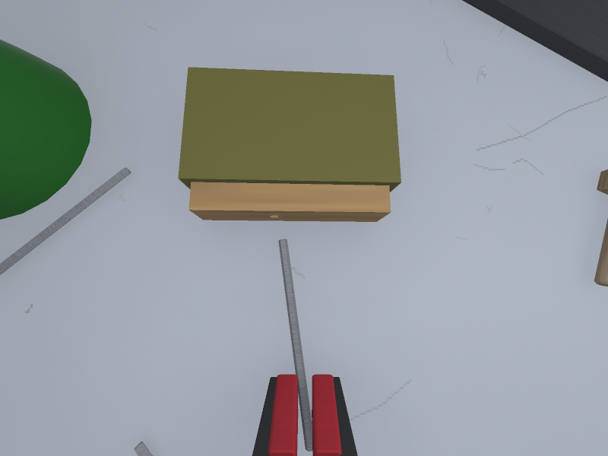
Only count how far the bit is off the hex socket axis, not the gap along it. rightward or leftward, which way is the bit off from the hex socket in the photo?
rightward
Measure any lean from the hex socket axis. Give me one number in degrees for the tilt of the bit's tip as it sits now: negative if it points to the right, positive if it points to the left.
+8°
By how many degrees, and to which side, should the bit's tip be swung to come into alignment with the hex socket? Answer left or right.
8 degrees, right
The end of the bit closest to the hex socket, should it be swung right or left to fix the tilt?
It should be swung right.
